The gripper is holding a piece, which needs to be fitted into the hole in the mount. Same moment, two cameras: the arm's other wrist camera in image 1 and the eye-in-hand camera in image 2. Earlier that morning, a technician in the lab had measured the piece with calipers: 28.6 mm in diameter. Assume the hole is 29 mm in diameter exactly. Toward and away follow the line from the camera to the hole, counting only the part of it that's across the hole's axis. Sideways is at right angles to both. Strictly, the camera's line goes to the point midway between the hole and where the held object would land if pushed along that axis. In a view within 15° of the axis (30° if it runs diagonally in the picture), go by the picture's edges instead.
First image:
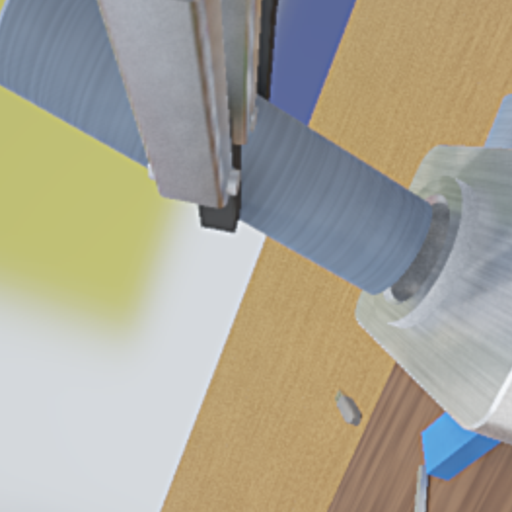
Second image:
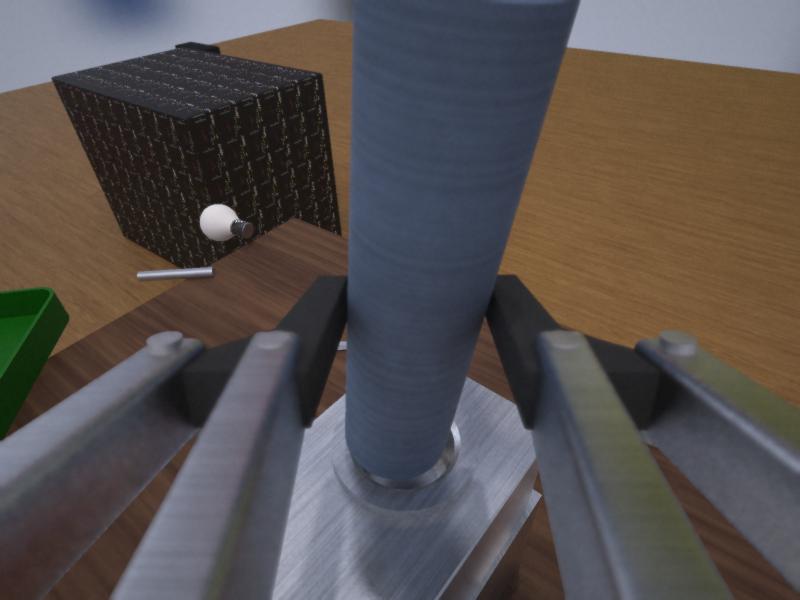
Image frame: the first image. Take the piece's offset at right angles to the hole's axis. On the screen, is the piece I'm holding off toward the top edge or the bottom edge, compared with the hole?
bottom
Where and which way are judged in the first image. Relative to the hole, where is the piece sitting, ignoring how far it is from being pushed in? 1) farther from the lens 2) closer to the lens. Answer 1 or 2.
2
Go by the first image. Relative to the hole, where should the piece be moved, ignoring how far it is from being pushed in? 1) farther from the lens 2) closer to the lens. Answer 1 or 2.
1
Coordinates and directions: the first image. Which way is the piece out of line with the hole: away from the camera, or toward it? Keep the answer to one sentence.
It is out of line toward the camera.
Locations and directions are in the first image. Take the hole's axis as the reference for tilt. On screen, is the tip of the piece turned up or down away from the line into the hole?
down
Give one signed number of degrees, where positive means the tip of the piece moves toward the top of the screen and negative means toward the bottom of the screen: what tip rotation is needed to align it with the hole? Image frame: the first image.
8
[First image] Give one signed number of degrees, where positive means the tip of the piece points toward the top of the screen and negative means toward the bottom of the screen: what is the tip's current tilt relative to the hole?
-8
